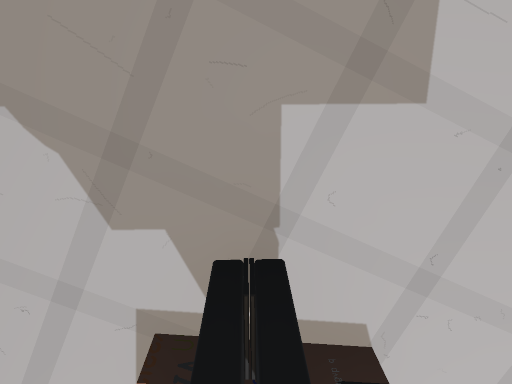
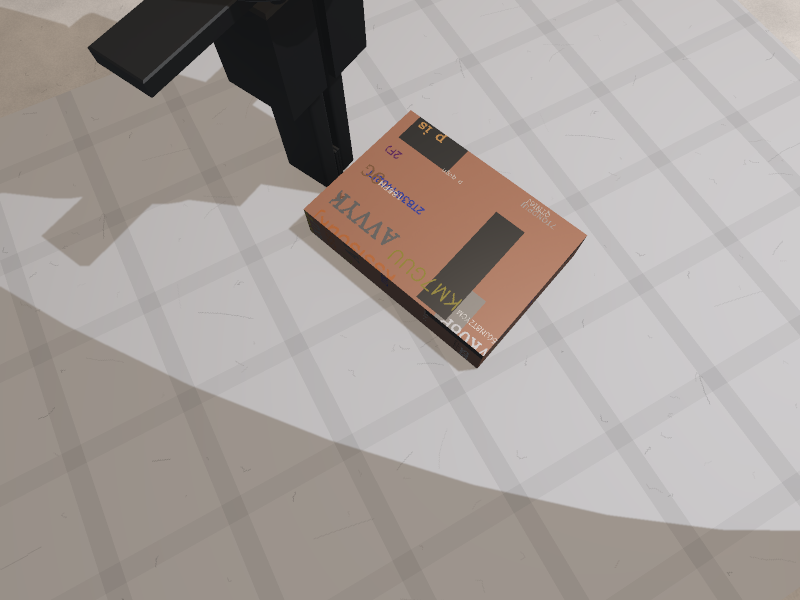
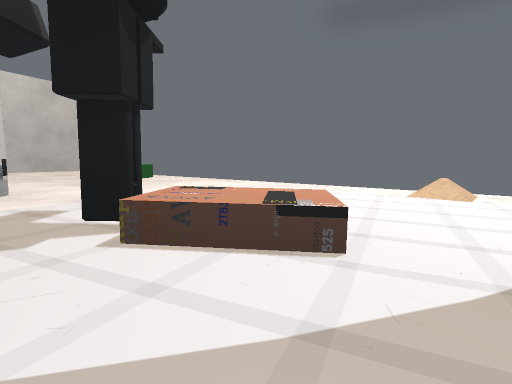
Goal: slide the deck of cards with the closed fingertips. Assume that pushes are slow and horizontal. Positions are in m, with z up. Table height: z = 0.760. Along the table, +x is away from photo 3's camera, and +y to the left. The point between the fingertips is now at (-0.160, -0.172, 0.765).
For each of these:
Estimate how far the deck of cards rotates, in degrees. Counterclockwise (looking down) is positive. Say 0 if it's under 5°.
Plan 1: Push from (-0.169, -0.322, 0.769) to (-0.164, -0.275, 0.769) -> 0
